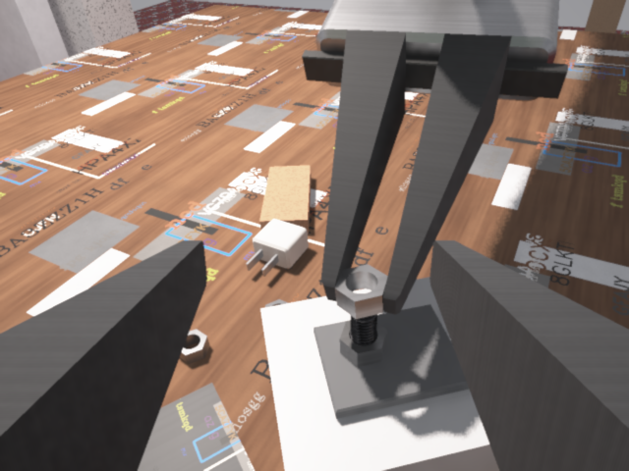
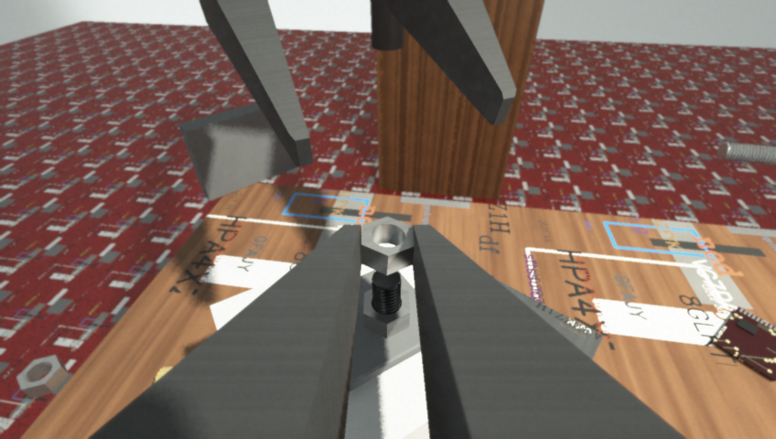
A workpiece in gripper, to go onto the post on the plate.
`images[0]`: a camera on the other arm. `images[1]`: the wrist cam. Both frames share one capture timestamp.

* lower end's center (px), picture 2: (386, 254)
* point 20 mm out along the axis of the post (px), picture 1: (364, 270)
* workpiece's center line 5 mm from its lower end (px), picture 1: (362, 289)
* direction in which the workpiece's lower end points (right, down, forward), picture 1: [0.11, 0.79, 0.61]
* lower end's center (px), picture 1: (362, 299)
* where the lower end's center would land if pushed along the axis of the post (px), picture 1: (362, 315)
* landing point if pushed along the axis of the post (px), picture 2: (386, 272)
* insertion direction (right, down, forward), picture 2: [0.00, 0.77, 0.63]

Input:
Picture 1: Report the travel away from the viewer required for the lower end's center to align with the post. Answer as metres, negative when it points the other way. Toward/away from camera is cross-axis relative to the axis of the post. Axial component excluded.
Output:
+0.0022

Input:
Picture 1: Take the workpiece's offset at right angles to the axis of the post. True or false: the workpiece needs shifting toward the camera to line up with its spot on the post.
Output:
False
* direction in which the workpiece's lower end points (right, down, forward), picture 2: [-0.06, 0.78, 0.63]
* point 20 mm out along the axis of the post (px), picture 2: (386, 231)
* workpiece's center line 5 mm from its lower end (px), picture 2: (387, 243)
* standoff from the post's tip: 0.0082 m

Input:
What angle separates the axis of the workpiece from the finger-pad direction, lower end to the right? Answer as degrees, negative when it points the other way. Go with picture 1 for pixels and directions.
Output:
+3
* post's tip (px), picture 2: (386, 277)
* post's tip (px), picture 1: (363, 311)

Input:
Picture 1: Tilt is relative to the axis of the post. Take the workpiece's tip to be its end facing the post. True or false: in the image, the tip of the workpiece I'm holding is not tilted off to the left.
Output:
True

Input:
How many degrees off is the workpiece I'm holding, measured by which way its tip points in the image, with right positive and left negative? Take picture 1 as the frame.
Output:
3°

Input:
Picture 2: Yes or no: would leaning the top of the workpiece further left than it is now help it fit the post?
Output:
yes
